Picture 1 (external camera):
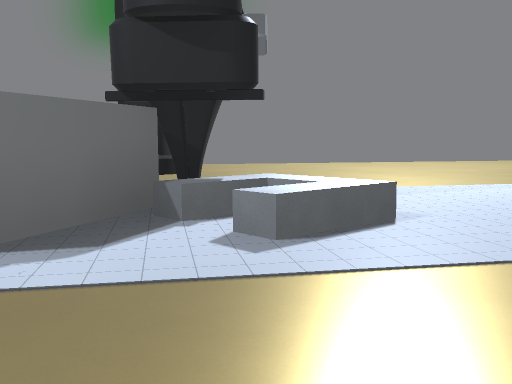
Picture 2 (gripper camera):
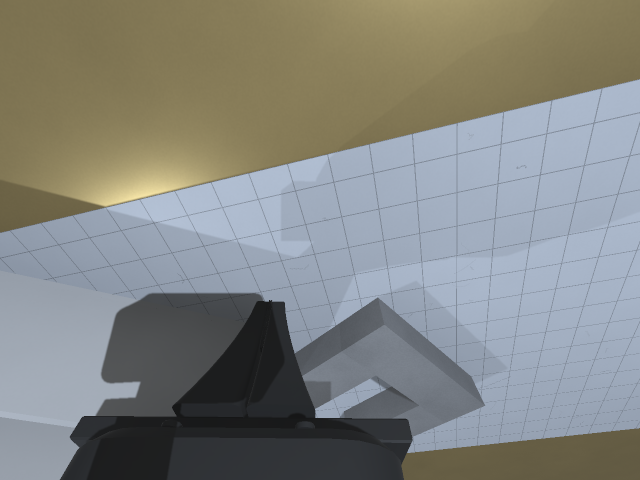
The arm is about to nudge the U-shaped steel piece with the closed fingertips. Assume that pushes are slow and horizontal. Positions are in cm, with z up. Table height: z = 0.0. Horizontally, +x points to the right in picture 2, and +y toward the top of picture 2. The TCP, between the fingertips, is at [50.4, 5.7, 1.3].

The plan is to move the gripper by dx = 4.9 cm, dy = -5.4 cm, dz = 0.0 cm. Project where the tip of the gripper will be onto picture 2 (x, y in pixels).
[372, 384]

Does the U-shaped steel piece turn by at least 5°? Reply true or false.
false

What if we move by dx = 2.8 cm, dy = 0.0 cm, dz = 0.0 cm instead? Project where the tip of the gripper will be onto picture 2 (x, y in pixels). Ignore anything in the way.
[337, 309]

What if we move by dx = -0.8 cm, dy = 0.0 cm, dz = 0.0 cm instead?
[254, 309]
